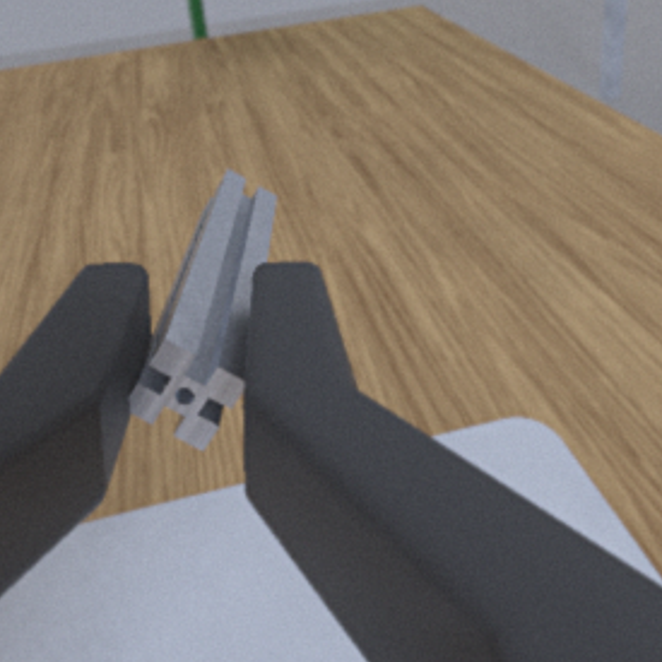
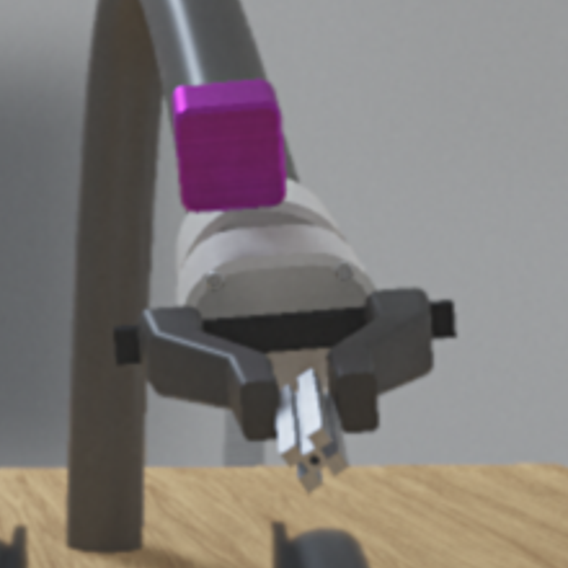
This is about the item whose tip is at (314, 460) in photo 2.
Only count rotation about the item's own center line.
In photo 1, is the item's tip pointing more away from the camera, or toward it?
Away
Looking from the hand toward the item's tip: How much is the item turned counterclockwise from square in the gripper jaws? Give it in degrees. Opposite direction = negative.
-30
